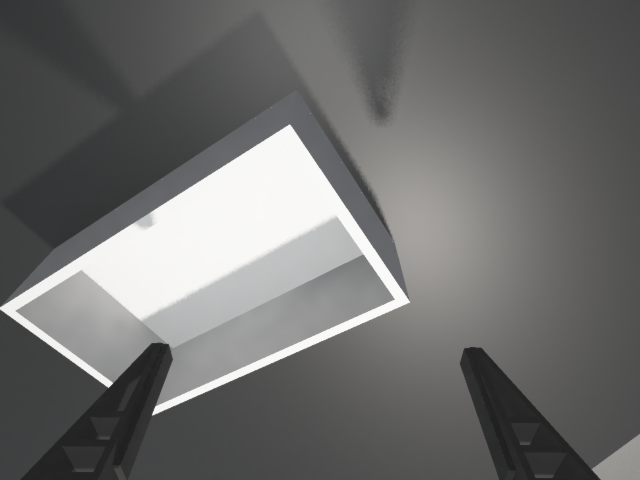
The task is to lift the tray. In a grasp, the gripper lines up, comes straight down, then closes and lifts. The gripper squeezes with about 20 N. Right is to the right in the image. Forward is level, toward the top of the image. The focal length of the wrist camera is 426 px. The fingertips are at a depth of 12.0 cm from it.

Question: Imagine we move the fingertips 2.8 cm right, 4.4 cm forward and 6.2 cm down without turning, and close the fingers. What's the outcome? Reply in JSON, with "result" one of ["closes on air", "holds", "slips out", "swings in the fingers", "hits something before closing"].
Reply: {"result": "hits something before closing"}

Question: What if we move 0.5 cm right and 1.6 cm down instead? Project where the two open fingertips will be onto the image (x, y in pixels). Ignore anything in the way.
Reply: (202, 311) and (462, 314)

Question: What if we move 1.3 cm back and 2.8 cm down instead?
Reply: (202, 315) and (432, 319)
